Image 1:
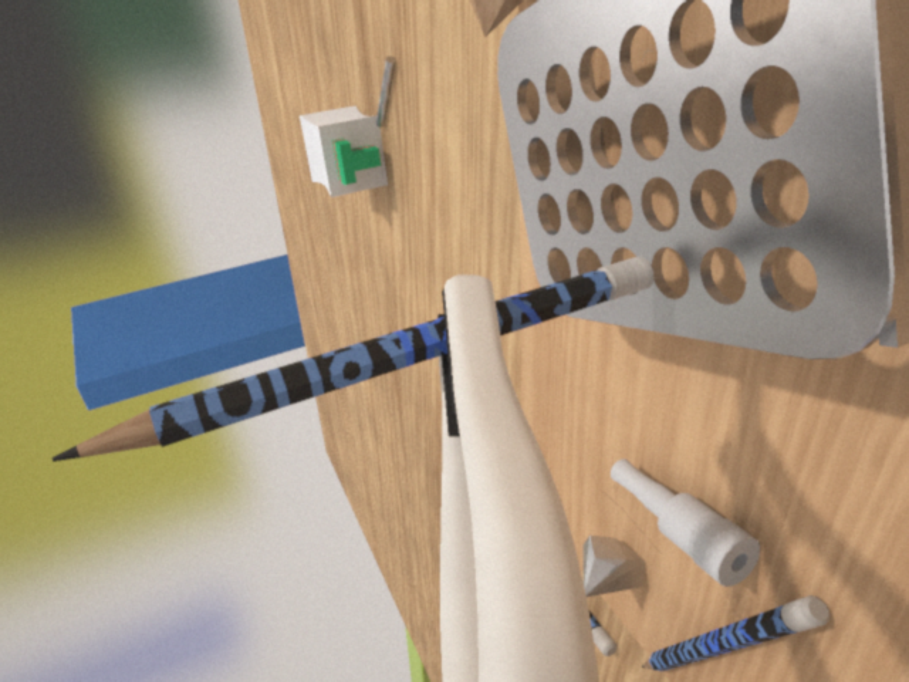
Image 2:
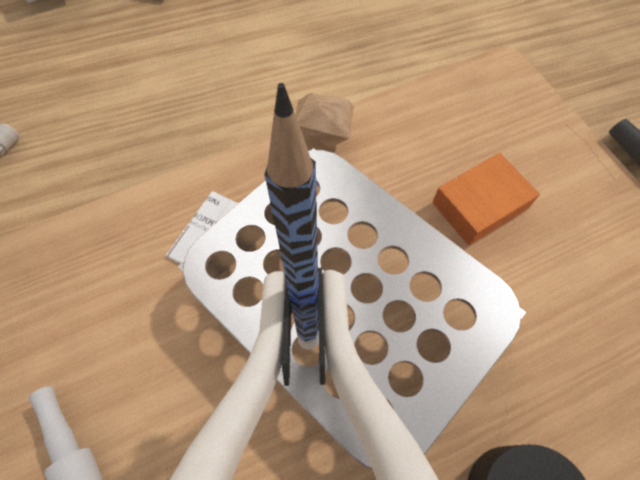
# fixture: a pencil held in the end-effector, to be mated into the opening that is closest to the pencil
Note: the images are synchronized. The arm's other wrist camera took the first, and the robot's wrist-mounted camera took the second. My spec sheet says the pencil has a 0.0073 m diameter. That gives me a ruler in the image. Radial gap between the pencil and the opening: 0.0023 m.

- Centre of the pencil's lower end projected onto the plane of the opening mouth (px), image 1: (664,265)
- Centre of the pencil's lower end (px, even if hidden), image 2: (309,339)
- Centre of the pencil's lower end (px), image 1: (645,271)
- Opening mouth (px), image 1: (669,273)
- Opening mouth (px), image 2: (308,349)

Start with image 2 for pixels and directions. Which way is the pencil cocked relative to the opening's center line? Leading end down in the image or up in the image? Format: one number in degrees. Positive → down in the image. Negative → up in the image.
0
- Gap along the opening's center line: 5 mm
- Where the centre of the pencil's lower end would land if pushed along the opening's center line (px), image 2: (309,342)
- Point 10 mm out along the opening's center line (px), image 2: (307,342)
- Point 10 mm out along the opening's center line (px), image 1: (633,285)

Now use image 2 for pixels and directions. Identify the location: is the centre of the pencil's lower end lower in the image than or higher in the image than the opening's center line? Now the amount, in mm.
2 mm higher

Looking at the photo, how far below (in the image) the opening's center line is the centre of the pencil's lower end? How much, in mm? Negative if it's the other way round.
-2
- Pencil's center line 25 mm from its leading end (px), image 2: (306,319)
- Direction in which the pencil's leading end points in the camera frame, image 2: [0.01, 0.42, 0.91]

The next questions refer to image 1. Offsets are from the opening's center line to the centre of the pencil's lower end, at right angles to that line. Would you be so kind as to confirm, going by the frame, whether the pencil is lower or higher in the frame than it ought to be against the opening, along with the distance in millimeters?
Higher, 2 mm

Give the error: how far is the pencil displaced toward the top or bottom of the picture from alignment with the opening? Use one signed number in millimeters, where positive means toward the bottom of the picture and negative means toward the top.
-2 mm
